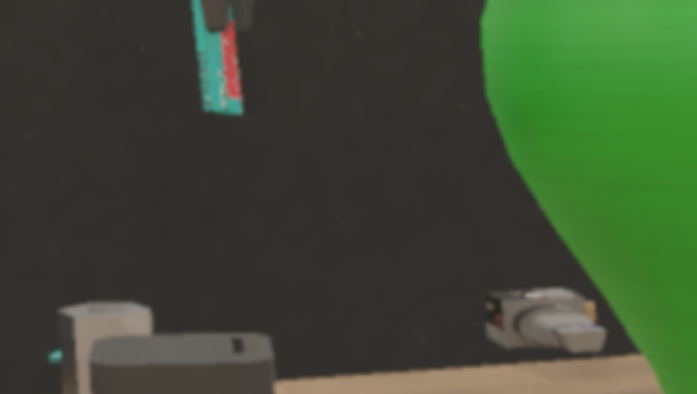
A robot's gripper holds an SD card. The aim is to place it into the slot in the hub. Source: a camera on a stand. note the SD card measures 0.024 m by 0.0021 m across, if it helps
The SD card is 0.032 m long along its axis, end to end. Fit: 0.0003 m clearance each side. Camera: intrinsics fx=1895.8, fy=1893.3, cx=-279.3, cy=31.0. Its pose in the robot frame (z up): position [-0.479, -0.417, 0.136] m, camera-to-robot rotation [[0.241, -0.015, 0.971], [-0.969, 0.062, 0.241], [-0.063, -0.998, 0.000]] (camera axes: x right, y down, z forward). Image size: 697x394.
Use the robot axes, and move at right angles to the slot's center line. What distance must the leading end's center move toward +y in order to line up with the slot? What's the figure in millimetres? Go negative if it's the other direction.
0

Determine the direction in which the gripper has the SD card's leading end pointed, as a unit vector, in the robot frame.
[-0.13, -0.04, -0.99]

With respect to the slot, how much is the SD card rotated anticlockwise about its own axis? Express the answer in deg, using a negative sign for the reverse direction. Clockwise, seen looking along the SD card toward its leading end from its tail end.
-19.7

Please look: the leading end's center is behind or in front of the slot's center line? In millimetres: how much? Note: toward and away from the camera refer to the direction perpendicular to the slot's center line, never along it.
Unclear from this view: probably between 17 mm in front and 0 mm. A closer look or another angle would help.

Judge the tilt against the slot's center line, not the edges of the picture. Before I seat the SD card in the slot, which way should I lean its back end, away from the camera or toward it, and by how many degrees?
Toward the camera, by 7.7 degrees.

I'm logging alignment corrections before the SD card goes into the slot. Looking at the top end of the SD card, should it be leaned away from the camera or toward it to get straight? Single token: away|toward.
toward

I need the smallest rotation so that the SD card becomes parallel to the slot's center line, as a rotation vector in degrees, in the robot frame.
[2, -8, 0]

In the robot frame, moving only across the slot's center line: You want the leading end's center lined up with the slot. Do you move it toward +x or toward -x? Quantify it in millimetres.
Unclear from this view: probably between 0 mm and 18 mm +x. I'd look again from closer, or from another side.

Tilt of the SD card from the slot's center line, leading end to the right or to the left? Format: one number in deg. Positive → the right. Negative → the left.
2.1

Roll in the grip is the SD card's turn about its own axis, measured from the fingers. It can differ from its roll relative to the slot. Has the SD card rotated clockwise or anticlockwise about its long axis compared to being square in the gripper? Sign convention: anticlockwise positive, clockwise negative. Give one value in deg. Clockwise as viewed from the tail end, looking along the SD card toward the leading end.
-4.0
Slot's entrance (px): (237, 345)
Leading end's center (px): (223, 112)
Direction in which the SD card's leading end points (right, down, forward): [0.07, 0.99, -0.14]
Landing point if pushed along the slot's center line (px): (238, 348)
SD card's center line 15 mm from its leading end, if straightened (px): (219, 57)
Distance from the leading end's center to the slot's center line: 5 mm
